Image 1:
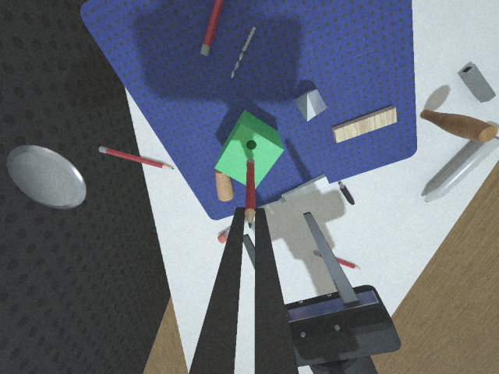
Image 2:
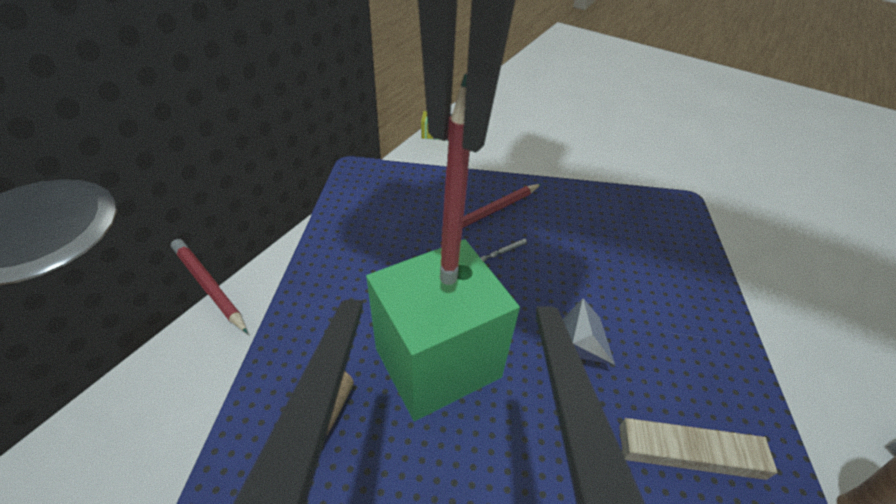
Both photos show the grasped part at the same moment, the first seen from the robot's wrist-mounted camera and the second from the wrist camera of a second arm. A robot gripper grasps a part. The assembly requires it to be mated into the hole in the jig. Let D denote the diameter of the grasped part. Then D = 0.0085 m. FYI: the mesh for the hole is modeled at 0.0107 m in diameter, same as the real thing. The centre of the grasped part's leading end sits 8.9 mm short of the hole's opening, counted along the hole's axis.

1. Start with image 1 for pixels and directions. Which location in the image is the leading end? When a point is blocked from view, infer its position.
[250, 161]
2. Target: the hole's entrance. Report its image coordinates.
[251, 145]
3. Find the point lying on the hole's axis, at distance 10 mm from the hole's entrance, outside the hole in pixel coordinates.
[251, 148]
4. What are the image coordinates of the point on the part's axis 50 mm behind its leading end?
[250, 185]
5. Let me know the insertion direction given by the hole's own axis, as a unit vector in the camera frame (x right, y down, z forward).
[0.02, -0.51, 0.86]
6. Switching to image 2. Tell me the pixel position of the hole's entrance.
[462, 272]
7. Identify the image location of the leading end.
[448, 279]
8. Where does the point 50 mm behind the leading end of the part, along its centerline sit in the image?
[454, 200]
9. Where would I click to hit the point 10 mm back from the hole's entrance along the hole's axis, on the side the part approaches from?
[463, 259]
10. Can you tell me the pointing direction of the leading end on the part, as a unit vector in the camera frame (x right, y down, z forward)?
[-0.05, 0.67, 0.74]
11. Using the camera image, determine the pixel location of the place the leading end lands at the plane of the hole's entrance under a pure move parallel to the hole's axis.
[447, 290]
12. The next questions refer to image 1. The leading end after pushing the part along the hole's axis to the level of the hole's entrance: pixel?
[250, 158]
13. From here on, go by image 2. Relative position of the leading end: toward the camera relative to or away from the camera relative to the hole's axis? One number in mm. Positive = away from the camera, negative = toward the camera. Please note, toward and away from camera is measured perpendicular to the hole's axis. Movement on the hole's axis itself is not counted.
-13.1
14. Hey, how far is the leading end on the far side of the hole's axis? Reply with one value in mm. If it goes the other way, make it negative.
-13.1
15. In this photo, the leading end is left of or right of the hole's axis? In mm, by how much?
left, 6.9 mm
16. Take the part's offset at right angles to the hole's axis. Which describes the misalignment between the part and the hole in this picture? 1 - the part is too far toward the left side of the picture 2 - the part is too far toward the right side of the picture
1
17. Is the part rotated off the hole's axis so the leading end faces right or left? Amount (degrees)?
left, 1°
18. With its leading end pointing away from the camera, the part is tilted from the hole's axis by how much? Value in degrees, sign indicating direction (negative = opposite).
1
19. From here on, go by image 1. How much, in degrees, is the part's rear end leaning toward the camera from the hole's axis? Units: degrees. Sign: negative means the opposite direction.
0
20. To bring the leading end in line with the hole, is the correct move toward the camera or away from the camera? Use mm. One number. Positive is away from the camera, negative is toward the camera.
-14.8
